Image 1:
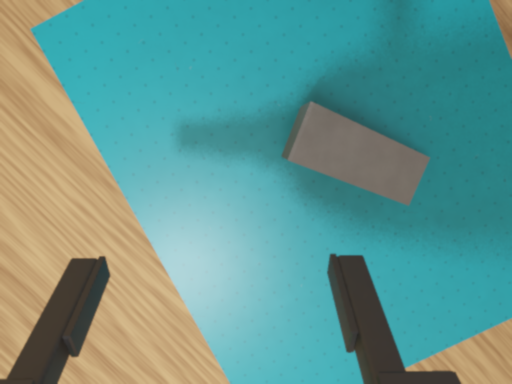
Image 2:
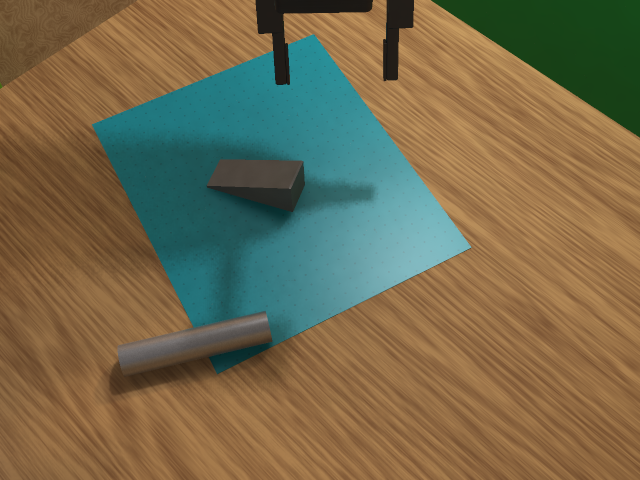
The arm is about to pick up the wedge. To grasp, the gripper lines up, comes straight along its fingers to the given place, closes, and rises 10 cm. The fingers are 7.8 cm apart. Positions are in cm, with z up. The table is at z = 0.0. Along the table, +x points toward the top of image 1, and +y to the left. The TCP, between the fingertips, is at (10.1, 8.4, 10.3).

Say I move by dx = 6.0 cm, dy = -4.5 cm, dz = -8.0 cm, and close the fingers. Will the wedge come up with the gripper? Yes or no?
No

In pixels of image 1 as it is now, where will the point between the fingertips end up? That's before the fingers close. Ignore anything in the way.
(312, 108)
